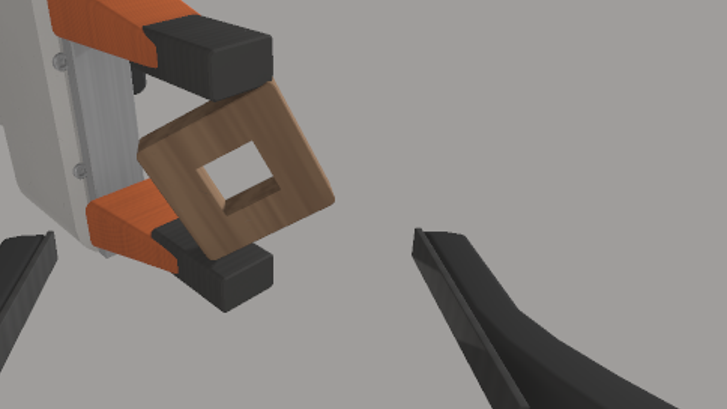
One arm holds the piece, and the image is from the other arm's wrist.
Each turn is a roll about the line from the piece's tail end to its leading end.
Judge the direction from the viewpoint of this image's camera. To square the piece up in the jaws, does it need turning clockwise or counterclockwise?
Clockwise
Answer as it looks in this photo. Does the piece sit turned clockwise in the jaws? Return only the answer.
No
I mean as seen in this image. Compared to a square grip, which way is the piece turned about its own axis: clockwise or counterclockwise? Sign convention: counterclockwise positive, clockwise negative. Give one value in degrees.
+26.7
